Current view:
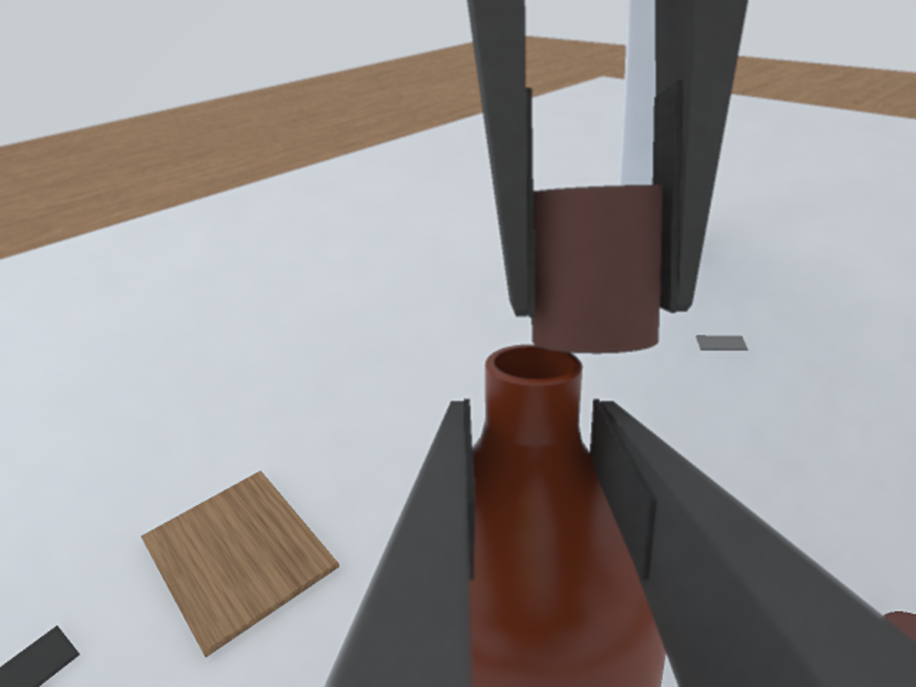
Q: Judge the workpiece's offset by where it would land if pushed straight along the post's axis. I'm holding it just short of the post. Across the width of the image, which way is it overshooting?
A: To the right.
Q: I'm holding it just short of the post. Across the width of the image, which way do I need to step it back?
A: To the left.
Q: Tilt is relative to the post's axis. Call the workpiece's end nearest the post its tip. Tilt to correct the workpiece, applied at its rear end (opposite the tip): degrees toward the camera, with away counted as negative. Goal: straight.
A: 12°
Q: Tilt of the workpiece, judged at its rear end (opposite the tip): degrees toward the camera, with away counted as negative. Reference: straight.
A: -12°
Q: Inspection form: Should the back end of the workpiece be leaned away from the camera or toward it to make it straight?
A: The back end should be leaned 12° toward the camera.
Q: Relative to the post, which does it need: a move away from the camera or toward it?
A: toward
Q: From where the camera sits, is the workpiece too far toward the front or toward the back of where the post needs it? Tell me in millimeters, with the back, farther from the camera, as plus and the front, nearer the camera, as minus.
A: +5.6 mm
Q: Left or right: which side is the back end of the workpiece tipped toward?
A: Left
